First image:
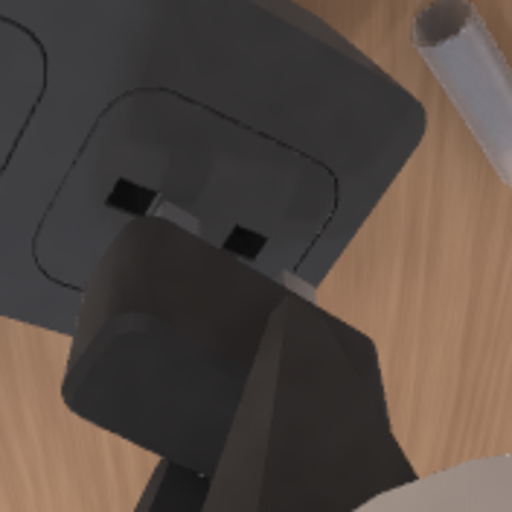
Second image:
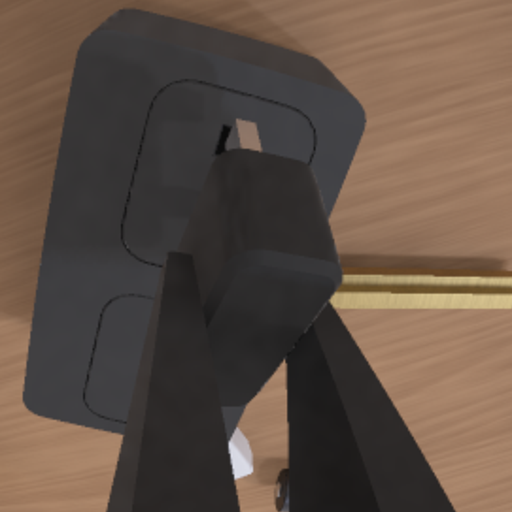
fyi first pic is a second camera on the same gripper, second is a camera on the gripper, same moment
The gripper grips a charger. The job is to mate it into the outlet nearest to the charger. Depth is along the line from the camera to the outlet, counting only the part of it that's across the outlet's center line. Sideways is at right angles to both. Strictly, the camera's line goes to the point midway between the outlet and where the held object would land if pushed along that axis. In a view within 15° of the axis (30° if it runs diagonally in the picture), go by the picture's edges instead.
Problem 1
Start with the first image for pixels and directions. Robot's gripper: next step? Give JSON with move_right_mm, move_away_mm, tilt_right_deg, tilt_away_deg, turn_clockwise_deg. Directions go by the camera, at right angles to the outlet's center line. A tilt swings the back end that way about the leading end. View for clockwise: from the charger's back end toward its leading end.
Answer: {"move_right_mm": -3.7, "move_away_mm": -4.9, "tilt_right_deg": 16, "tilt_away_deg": 10, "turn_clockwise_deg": -1}
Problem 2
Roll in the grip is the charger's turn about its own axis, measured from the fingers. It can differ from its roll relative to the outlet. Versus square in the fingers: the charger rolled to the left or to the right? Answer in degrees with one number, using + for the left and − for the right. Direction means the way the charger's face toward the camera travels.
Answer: 0.0
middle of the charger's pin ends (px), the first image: (235, 251)
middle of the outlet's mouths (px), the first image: (191, 222)
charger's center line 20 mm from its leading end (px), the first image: (234, 327)
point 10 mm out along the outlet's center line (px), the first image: (209, 255)
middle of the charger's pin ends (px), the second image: (222, 173)
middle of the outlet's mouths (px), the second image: (215, 189)
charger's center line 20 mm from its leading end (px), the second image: (231, 244)
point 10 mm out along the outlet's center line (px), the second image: (216, 208)
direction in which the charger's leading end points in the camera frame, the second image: [-0.02, -0.78, 0.63]
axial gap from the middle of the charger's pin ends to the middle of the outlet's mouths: 5.8 mm
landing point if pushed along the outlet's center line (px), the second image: (221, 163)
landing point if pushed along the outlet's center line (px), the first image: (223, 232)
